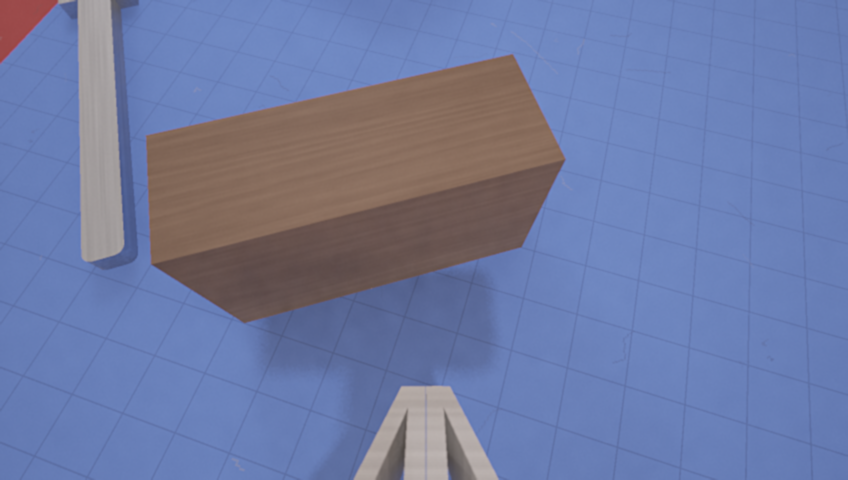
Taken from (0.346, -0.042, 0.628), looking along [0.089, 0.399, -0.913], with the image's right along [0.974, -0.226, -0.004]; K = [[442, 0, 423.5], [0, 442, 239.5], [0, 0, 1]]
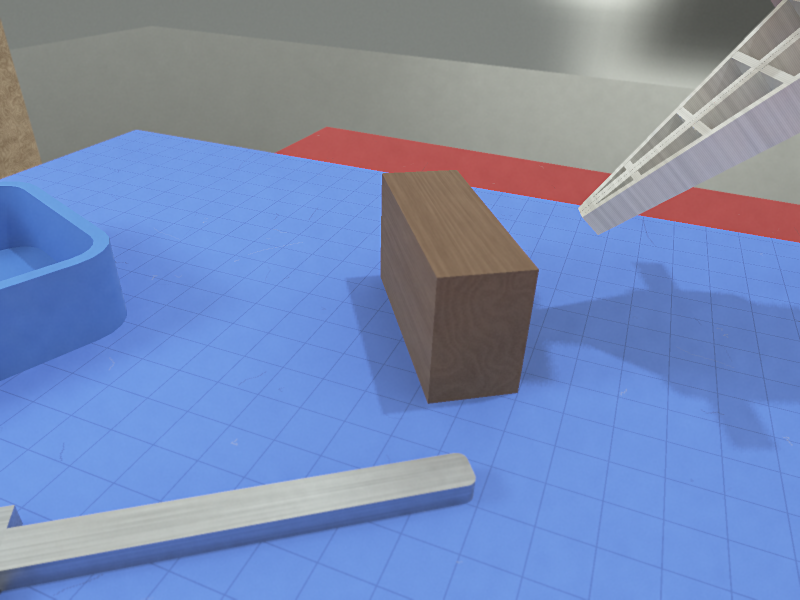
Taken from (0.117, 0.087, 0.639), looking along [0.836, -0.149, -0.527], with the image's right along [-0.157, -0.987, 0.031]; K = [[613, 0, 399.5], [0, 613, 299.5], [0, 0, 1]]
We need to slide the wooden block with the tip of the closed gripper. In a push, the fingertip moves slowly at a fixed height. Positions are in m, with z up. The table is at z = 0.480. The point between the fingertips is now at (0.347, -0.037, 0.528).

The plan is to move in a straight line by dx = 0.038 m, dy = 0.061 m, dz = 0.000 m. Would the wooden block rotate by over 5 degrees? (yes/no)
yes
